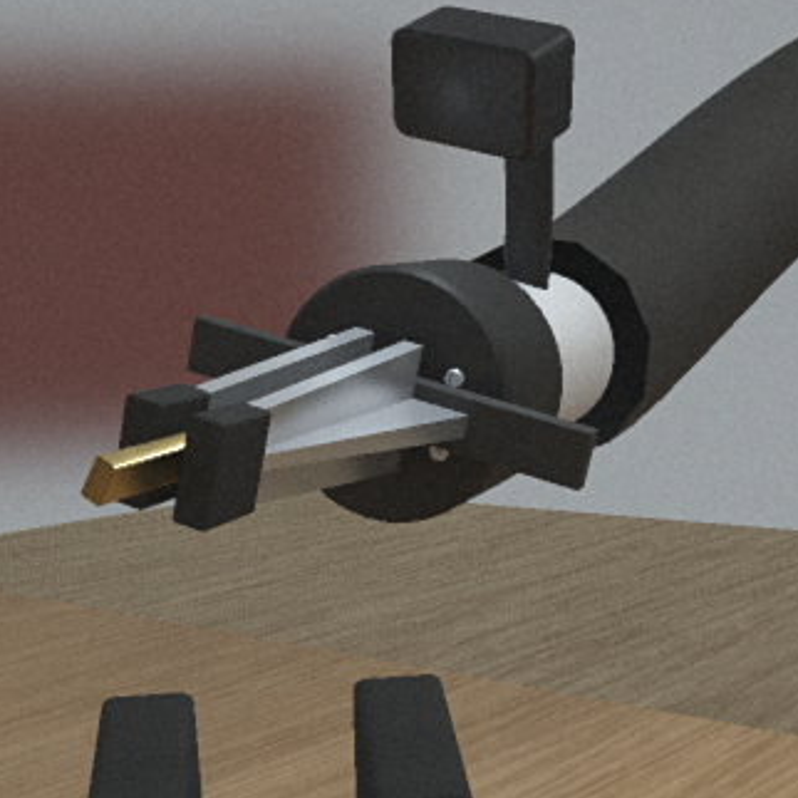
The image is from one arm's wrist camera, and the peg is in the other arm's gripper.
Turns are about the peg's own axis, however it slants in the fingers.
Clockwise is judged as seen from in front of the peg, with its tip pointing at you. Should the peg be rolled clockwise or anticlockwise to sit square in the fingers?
anticlockwise
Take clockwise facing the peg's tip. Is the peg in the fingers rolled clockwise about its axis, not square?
yes
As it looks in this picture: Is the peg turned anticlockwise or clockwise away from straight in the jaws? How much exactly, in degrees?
17° clockwise
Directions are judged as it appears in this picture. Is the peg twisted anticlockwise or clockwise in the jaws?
clockwise
